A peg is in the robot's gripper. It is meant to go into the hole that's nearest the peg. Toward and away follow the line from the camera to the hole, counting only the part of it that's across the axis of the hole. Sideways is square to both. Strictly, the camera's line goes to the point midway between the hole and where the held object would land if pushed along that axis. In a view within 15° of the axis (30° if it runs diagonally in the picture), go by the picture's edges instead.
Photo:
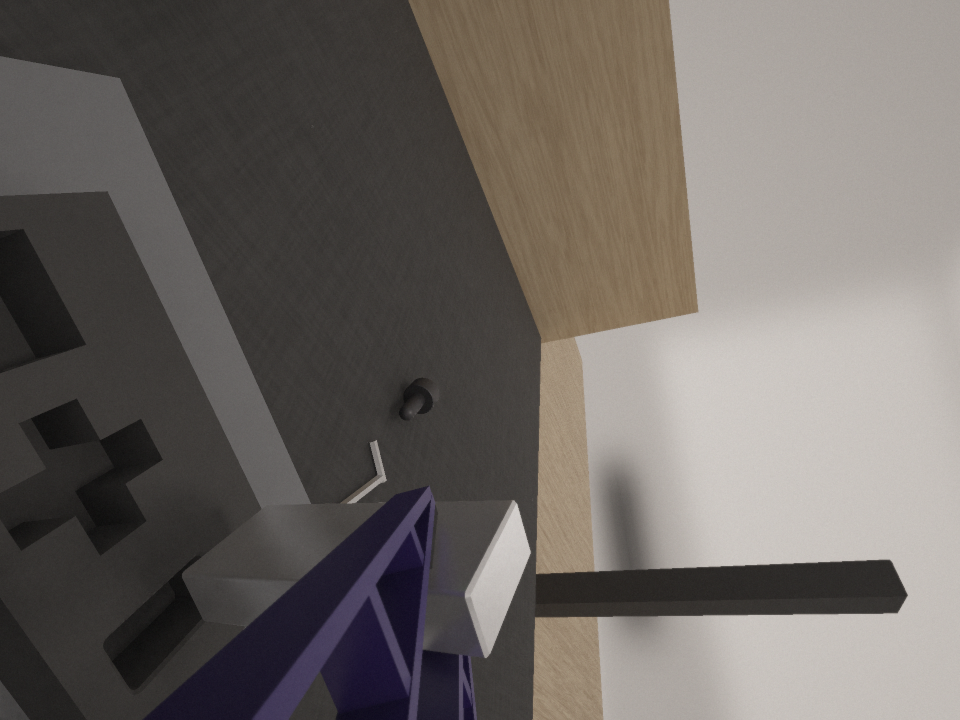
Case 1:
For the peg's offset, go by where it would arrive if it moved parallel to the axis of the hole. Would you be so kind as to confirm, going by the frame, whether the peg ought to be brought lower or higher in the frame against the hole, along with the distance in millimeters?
Lower, 12.9 mm
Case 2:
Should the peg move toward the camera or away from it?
toward
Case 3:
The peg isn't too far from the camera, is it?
Yes, it is.
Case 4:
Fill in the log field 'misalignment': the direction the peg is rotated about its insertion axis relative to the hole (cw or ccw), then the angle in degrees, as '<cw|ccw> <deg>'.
cw 2
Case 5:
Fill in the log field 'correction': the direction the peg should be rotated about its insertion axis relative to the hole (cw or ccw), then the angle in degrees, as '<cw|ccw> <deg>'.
ccw 2
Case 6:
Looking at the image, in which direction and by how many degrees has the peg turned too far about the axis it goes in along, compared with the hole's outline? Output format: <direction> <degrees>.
clockwise 2
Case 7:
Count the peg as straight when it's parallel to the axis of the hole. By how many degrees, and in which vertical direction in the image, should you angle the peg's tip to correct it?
4° down
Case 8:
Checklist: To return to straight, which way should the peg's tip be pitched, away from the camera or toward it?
The tip should be pitched 5° toward the camera.
